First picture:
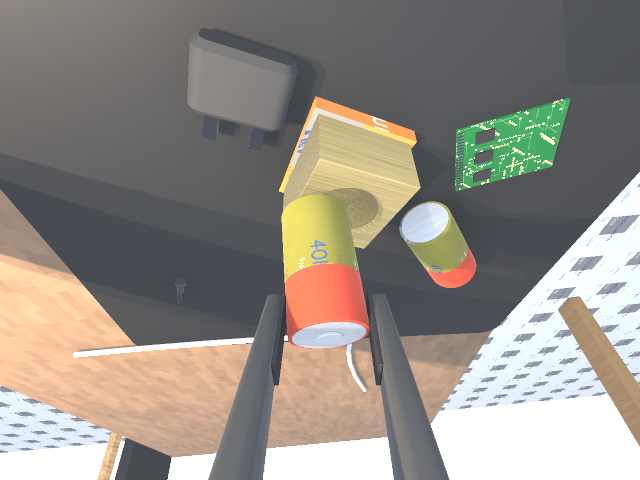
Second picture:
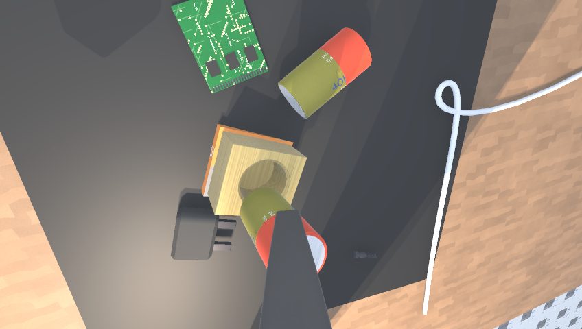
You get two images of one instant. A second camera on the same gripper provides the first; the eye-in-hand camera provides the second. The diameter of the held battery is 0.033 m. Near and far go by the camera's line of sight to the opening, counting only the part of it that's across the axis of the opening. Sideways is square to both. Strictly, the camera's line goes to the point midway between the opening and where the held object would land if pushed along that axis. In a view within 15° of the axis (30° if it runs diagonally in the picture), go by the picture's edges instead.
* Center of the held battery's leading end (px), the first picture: (314, 216)
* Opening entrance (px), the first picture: (345, 213)
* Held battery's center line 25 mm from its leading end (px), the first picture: (319, 259)
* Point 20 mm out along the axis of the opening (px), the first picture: (347, 246)
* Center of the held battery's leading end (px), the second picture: (262, 208)
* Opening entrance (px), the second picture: (265, 184)
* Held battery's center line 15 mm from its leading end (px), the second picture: (269, 218)
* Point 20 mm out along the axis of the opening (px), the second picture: (275, 198)
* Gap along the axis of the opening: 0.005 m
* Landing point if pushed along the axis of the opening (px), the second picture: (260, 205)
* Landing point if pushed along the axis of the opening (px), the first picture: (314, 207)

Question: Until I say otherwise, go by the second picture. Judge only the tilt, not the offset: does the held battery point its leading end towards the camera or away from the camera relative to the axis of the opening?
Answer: Away

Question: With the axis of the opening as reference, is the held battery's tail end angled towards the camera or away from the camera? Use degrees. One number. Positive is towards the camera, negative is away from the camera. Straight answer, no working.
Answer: 5

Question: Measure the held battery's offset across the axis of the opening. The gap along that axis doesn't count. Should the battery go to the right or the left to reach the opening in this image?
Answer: The right

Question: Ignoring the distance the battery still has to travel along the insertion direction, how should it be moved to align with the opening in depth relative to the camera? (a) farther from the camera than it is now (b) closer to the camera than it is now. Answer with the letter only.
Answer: b
